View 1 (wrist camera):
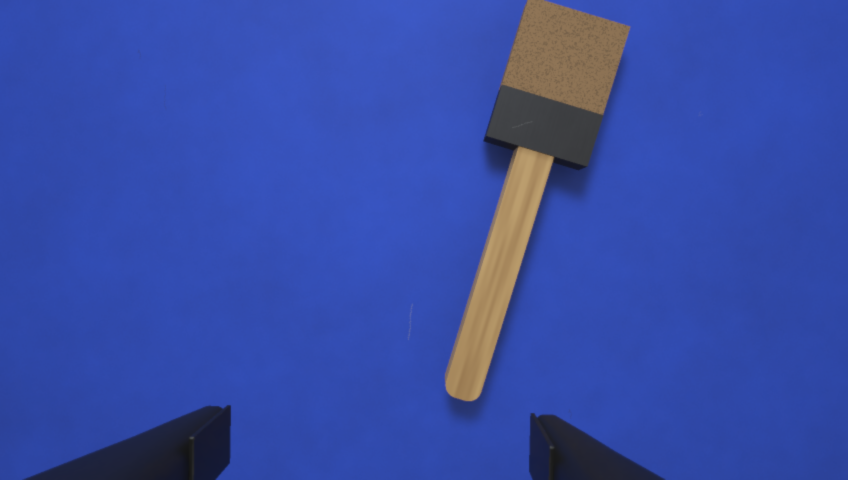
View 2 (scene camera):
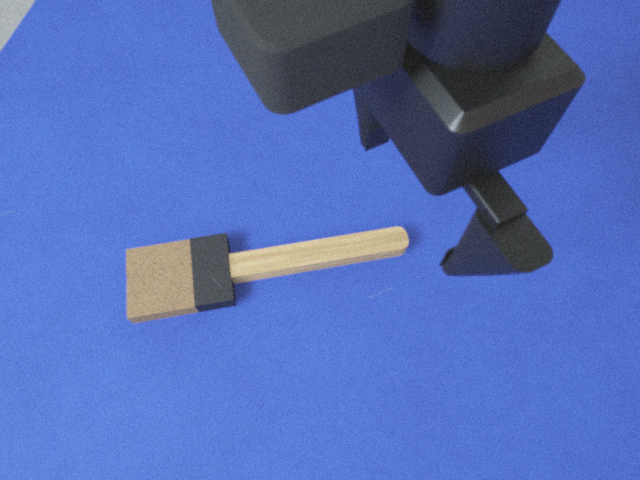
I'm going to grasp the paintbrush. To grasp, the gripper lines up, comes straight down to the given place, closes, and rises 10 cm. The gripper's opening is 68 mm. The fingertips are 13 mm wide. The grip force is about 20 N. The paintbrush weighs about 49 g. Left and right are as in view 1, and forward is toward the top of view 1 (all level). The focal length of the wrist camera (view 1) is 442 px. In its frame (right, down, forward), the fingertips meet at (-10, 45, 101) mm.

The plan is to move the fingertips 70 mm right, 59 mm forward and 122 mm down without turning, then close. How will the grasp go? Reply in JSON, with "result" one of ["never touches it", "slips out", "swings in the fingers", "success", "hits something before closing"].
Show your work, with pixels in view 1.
Open fingertips: (478, 207) and (614, 209)
Their height above the table: 7 mm
Way in: clear.
The fingers overlap it by 5 mm from their tips.
Width at the pads: 19 mm
Once gripped, the pads press on it about 5° from head-on.
Weight: about 49 g
Center of mass: (530, 162), 24 mm horizontally from the middle of where it's gripped
The pads can hold that.
Answer: {"result": "success"}

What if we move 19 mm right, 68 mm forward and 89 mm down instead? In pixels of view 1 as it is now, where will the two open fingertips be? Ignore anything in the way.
(367, 180) and (526, 184)

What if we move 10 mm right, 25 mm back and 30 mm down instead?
(310, 473) and (540, 479)

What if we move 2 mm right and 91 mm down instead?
(328, 339) and (485, 343)

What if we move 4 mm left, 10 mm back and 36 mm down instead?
(271, 413) and (490, 419)

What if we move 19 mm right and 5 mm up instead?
(310, 443) and (624, 452)

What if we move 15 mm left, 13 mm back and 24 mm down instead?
(214, 441) and (455, 448)
